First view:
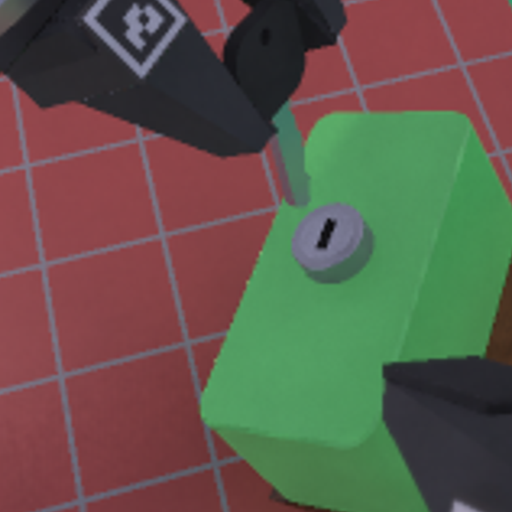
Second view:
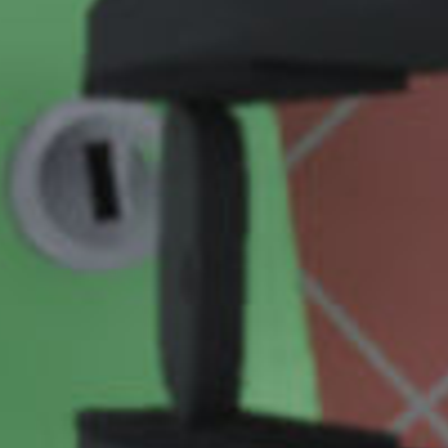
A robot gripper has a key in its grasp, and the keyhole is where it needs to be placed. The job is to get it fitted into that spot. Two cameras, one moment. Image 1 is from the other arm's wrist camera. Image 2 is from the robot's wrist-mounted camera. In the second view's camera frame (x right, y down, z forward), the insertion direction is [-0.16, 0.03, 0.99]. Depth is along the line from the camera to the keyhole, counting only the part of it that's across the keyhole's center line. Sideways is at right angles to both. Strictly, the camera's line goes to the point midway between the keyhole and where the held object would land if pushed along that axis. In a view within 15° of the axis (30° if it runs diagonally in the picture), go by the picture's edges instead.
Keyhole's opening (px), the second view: (102, 181)
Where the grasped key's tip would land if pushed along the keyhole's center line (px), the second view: (113, 186)
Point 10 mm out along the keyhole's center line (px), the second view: (124, 174)

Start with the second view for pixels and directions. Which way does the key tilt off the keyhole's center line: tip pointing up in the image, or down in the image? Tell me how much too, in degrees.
Up, 12°

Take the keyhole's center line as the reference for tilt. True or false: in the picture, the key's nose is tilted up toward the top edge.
True

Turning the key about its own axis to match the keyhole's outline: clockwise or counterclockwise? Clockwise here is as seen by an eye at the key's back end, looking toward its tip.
Counterclockwise

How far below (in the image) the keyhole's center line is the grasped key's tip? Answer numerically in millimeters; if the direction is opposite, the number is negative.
0.6
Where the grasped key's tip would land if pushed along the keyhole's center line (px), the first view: (323, 231)

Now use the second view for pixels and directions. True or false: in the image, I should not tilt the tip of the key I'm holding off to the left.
False
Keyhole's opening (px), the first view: (326, 234)
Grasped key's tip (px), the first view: (303, 202)
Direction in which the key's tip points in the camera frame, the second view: [-0.02, -0.18, 0.98]

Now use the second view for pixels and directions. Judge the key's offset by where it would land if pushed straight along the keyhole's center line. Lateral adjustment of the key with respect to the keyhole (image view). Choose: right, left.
Left

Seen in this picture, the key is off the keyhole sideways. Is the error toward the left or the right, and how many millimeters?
Toward the right, 1.2 mm
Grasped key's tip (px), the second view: (141, 178)
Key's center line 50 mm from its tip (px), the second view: (212, 276)

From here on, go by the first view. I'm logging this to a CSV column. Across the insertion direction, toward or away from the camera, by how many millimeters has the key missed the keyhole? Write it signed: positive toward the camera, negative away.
-1.3

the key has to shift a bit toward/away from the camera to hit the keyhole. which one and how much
toward, 1.3 mm
